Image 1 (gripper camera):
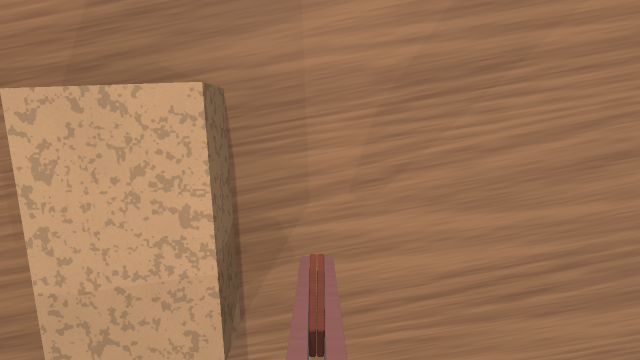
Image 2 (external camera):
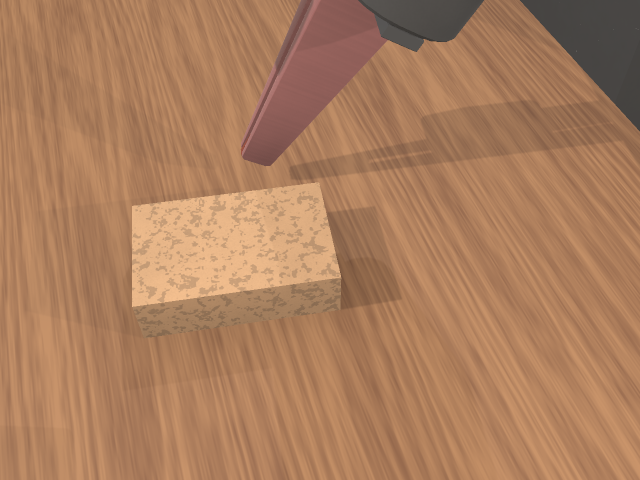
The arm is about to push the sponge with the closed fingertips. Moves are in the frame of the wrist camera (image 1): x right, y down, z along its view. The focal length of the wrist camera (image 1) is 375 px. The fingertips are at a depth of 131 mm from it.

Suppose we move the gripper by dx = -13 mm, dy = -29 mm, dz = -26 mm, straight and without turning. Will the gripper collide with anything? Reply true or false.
false

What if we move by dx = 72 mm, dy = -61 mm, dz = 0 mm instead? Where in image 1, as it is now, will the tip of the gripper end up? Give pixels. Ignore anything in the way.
(524, 92)

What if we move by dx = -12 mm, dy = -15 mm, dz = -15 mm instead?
(276, 231)
